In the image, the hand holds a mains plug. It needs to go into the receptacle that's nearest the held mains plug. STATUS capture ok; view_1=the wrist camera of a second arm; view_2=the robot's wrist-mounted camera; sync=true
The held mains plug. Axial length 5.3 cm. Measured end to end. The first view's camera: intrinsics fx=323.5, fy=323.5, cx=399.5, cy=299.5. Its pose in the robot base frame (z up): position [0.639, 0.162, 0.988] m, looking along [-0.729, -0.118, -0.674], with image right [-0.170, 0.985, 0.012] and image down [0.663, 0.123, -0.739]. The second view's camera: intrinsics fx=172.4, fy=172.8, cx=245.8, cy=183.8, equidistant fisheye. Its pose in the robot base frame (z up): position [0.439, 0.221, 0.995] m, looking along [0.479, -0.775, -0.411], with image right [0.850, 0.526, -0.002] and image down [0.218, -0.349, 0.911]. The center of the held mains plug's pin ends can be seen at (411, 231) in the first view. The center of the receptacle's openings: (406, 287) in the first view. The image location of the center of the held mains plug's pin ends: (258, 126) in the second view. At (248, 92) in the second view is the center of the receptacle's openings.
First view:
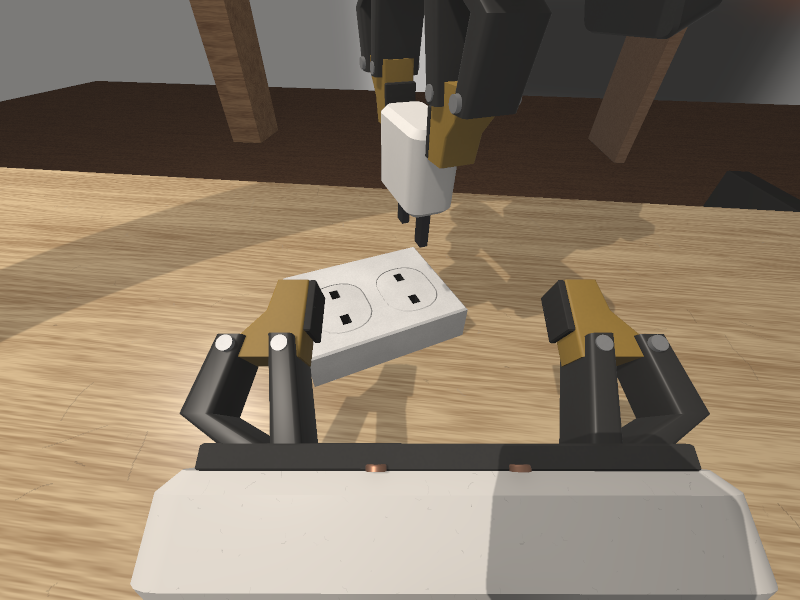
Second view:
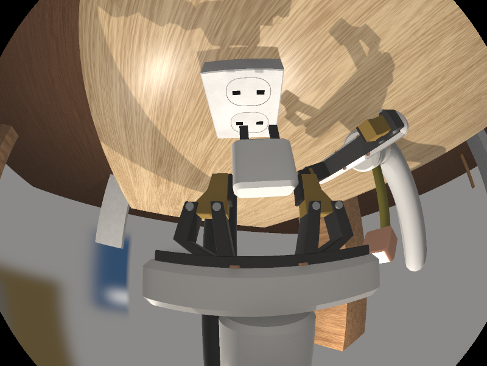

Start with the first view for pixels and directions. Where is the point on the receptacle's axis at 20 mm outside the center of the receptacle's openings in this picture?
(407, 260)
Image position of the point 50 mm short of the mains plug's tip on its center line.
(418, 123)
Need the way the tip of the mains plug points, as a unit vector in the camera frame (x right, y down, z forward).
[-0.03, 0.70, 0.71]
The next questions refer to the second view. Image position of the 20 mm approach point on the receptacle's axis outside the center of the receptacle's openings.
(248, 105)
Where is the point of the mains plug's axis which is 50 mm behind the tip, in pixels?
(265, 187)
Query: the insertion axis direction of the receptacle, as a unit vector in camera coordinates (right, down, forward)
[0.00, -0.91, 0.41]
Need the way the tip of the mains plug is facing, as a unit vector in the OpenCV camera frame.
[-0.05, -0.91, 0.41]
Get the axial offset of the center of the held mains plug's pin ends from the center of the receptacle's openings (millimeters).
43 mm
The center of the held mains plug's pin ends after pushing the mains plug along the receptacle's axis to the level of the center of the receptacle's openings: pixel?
(256, 93)
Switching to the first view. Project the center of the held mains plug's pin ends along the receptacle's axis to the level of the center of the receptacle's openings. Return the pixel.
(409, 295)
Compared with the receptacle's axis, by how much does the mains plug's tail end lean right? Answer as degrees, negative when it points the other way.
1
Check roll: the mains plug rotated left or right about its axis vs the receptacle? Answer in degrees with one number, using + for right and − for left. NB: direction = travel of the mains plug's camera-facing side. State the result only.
-2
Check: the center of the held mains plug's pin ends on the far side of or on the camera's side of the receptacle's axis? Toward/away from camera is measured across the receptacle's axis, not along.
camera's side
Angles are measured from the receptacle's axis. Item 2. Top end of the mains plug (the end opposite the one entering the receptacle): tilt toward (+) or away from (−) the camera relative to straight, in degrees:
3°
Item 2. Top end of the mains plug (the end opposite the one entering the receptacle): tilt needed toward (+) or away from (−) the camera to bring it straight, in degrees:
-3°
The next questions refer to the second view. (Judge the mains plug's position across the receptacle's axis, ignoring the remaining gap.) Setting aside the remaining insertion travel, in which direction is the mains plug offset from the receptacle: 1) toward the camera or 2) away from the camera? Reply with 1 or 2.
2
